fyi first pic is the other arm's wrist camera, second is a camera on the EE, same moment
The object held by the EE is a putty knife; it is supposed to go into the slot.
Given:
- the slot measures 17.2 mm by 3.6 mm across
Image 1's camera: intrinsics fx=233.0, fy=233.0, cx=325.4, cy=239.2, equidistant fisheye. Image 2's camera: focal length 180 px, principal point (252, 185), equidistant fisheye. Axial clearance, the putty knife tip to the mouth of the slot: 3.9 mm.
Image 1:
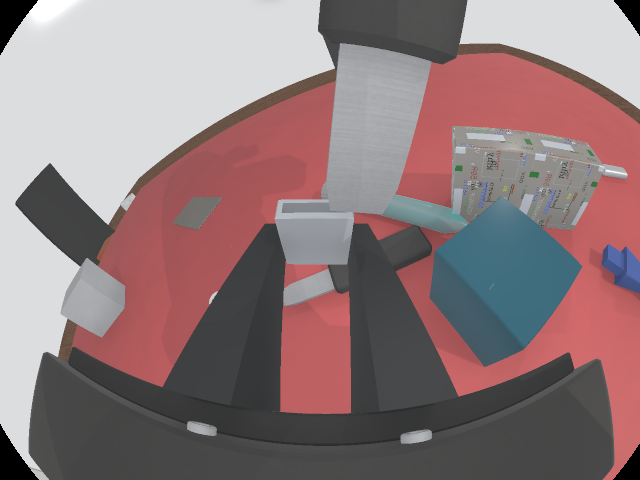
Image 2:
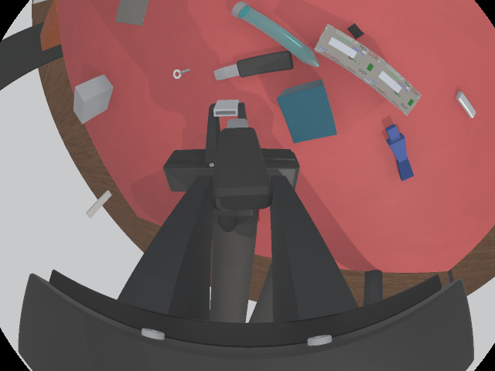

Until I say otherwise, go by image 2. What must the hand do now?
Swing the putty knife's tail end 2° to the left and 9° away from the viewer, pivoting on its tip. Move the putty knife 11.2 mm to the left and 2.2 mm toward the viewer. Then slide it straight in.
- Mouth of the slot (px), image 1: (314, 207)
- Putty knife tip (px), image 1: (356, 211)
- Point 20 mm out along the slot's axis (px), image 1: (311, 142)
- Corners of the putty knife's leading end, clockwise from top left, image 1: (329, 207), (381, 211), (382, 214), (329, 210)
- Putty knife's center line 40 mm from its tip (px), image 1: (389, 30)
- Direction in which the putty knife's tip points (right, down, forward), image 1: [-0.08, 0.69, 0.72]
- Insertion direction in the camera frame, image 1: [0.00, 0.57, 0.82]
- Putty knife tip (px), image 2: (237, 119)
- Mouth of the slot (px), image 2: (225, 112)
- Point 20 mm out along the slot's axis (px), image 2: (222, 123)
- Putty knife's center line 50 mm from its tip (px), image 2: (238, 142)
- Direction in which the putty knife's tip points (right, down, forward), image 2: [-0.09, -0.61, 0.79]
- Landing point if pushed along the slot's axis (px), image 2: (237, 117)
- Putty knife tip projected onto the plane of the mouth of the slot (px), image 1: (355, 221)
